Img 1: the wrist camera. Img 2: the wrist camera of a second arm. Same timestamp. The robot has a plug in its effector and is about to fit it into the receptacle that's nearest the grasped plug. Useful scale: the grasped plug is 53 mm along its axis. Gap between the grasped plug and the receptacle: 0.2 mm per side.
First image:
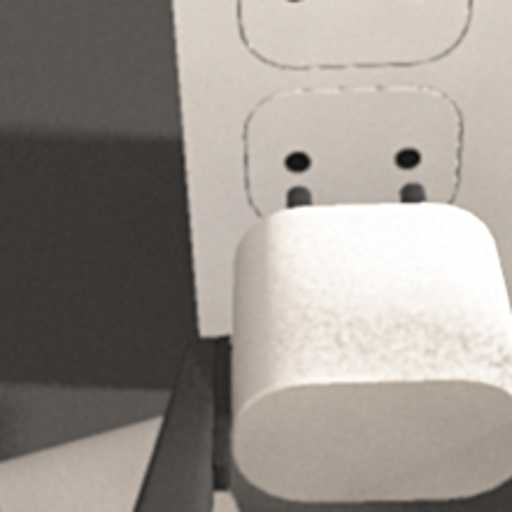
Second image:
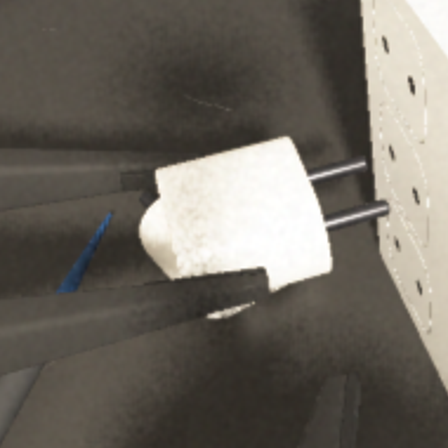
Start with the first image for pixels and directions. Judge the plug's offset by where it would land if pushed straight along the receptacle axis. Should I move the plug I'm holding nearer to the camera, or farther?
I should move it nearer.
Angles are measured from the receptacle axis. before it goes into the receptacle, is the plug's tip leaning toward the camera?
yes
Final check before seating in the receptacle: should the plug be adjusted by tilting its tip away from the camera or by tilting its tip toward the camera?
It should be adjusted by tilting its tip 2° away from the camera.
